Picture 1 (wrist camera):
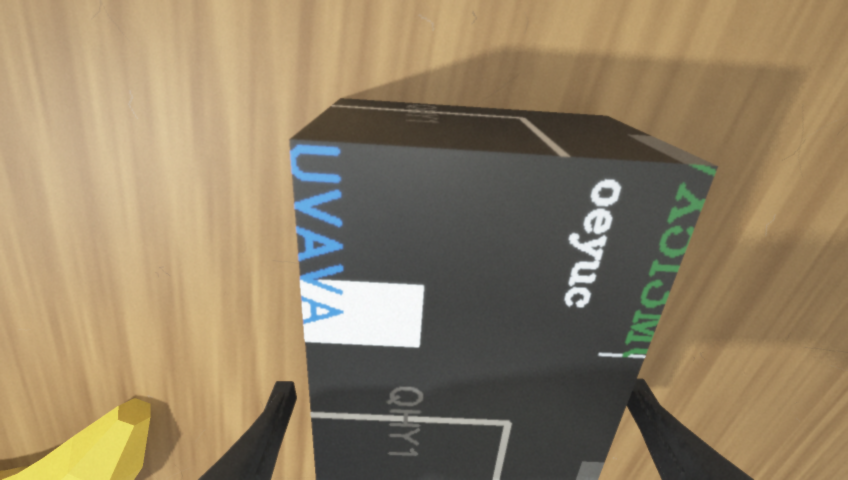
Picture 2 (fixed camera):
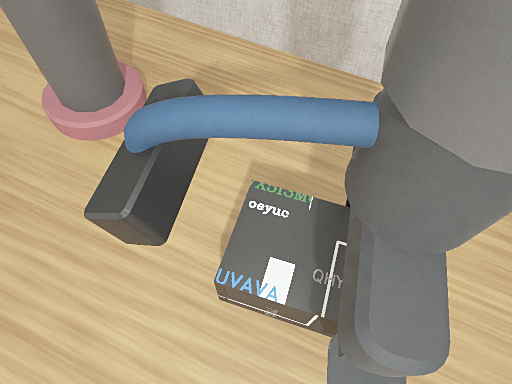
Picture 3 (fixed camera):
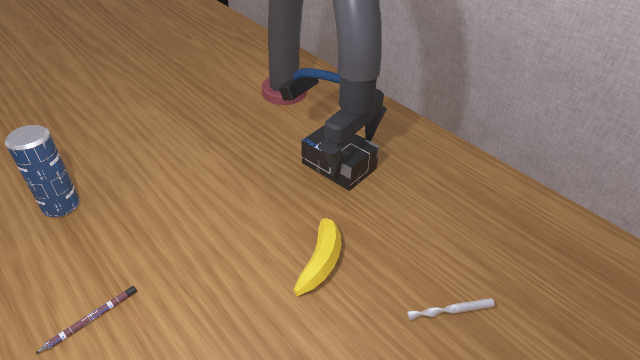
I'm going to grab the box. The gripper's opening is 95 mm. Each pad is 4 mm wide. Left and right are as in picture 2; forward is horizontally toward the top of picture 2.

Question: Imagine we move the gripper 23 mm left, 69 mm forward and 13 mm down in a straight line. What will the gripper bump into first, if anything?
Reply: The box
